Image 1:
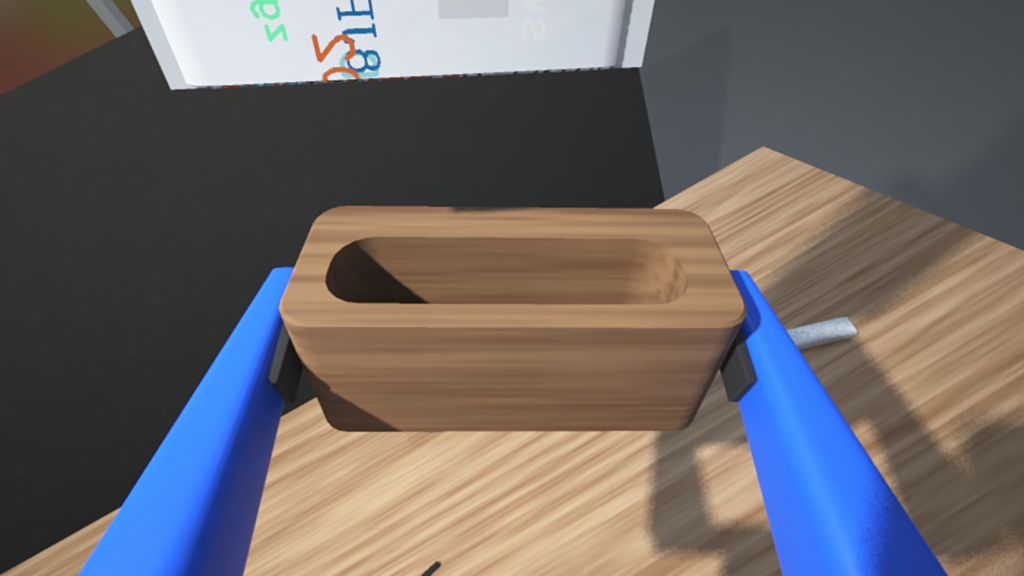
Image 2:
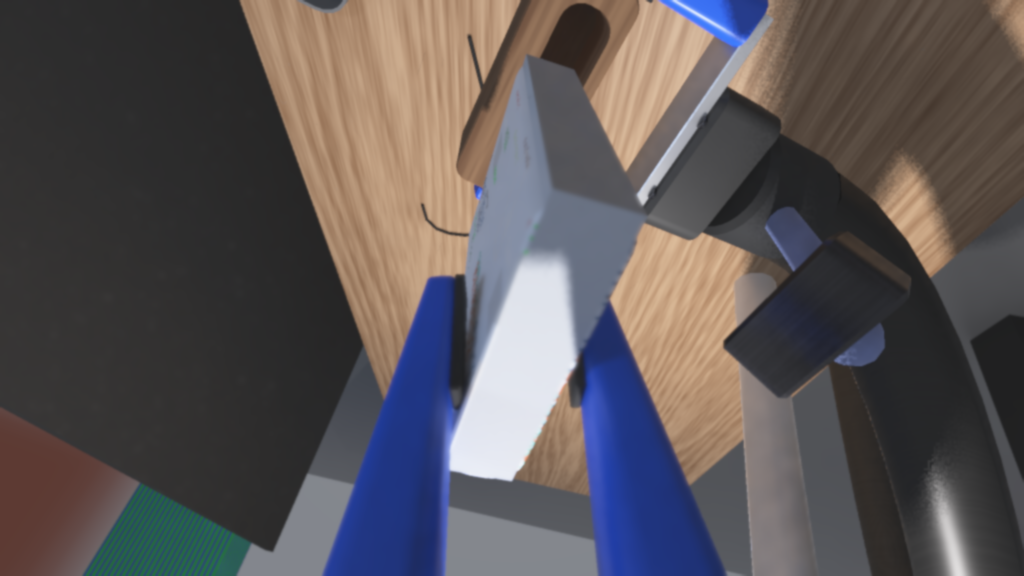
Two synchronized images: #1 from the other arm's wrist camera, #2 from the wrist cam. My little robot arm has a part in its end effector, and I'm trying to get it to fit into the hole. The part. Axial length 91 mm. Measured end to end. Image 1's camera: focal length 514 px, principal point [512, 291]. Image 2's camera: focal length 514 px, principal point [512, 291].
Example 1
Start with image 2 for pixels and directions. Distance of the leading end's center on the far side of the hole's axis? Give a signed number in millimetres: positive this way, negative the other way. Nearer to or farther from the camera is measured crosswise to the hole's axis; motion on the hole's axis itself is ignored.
8.1

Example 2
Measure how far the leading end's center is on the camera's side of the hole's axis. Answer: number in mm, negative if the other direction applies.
-8.1

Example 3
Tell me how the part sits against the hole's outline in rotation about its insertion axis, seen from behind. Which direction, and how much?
Counterclockwise, 9 degrees

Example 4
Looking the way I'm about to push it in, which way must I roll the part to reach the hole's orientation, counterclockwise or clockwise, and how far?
Clockwise, 9°.

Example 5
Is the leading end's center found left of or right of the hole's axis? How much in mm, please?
left, 13.6 mm

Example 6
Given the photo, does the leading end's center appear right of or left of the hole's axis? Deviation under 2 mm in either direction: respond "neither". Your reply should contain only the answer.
left

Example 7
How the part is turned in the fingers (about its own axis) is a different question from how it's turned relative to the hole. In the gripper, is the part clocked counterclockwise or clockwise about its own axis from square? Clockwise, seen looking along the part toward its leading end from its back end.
clockwise
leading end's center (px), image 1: [415, 57]
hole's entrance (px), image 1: [508, 268]
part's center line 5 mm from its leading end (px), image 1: [411, 21]
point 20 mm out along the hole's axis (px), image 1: [510, 178]
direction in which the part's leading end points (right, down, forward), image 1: [-0.02, 0.71, 0.70]
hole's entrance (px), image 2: [546, 102]
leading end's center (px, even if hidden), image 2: [515, 168]
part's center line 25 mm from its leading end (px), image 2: [517, 202]
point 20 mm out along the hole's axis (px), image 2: [550, 119]
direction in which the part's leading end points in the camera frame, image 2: [-0.02, -0.58, 0.81]
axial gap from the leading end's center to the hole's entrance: 36.8 mm
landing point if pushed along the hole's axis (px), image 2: [513, 130]
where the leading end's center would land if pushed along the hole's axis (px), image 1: [435, 247]
